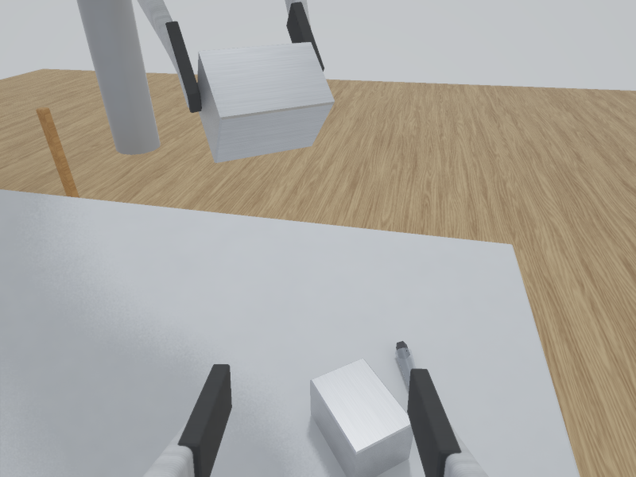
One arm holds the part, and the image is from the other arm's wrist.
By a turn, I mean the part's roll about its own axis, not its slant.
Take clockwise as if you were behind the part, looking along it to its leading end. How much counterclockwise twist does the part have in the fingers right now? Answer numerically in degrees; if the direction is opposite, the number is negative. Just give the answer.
+7

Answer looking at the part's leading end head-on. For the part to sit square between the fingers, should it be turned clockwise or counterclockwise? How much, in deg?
7 deg counterclockwise

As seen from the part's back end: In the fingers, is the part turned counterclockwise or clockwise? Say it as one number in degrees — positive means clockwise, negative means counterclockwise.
-7

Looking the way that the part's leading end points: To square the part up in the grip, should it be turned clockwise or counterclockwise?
Clockwise
